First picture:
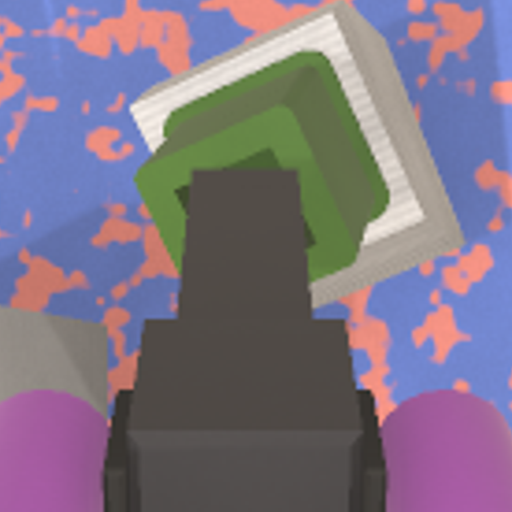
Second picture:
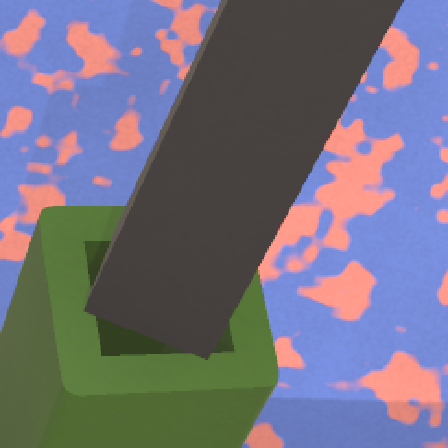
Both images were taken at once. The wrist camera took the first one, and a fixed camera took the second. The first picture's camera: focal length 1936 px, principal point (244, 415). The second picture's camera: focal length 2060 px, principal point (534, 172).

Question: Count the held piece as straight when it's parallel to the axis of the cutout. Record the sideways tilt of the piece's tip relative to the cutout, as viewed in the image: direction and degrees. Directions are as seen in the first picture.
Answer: Left, 7°
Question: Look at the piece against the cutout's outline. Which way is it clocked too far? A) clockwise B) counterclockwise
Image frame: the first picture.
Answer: A
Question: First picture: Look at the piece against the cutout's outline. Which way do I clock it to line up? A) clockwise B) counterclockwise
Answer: B
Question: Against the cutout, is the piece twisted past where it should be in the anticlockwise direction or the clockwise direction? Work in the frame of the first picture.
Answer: clockwise
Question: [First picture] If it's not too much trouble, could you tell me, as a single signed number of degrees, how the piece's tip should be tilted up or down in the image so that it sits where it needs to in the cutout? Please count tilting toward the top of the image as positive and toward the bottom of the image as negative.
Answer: -3°
